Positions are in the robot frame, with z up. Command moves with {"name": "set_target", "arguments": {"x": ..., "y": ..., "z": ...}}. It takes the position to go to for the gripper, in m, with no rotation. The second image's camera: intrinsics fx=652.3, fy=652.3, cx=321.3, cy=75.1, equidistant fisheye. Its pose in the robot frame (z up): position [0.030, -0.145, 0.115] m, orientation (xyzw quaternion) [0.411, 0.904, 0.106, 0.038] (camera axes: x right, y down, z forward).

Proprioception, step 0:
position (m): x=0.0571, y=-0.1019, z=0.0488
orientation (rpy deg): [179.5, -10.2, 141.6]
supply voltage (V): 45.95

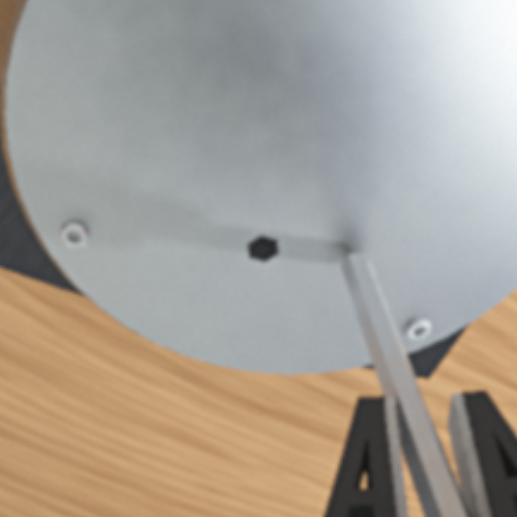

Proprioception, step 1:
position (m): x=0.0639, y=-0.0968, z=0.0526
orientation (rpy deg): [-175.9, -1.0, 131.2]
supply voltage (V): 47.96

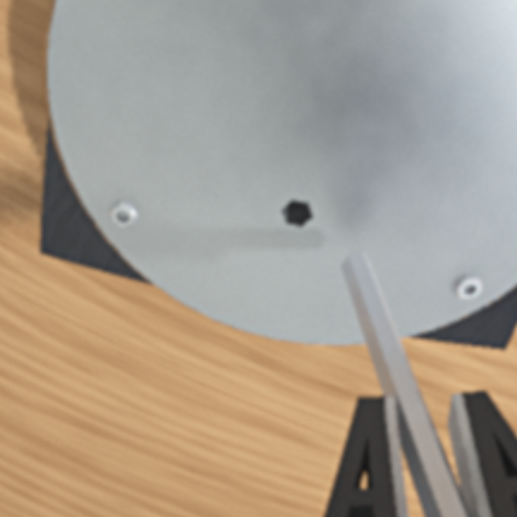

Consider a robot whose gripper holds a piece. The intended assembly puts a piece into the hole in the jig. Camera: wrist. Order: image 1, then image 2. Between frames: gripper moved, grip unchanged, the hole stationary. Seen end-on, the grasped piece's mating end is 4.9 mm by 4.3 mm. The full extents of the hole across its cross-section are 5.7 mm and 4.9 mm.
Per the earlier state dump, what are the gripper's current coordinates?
x=0.0639, y=-0.0968, z=0.0526
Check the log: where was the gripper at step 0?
x=0.0571, y=-0.1019, z=0.0488
